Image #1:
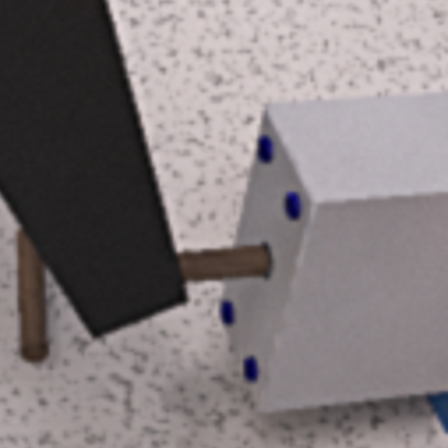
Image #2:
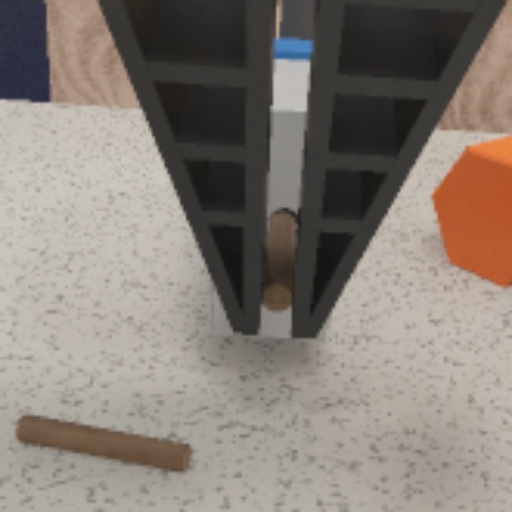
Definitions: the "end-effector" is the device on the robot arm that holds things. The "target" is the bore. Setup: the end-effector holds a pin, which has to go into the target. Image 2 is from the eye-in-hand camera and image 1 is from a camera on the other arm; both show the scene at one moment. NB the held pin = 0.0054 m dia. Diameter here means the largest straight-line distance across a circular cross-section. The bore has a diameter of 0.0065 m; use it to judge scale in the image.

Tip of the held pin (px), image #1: [264, 260]
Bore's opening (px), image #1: [265, 261]
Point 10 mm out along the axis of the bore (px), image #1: [211, 266]
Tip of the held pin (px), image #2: [282, 224]
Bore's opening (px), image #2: [284, 223]
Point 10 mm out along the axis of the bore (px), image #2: [283, 243]
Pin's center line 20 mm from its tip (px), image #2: [279, 266]
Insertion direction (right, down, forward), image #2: [0.01, -0.48, 0.88]
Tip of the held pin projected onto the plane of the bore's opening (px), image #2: [282, 224]
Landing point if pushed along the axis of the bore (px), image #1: [264, 260]
